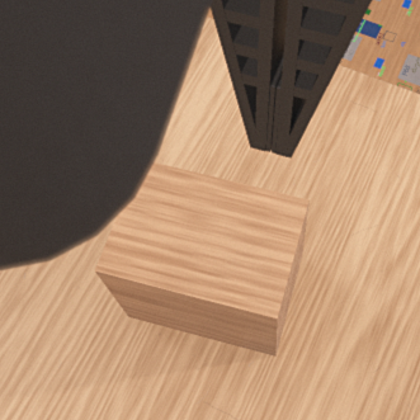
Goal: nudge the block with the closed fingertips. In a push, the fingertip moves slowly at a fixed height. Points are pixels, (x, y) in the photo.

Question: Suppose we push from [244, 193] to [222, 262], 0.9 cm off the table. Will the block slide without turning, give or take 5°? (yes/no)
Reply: yes
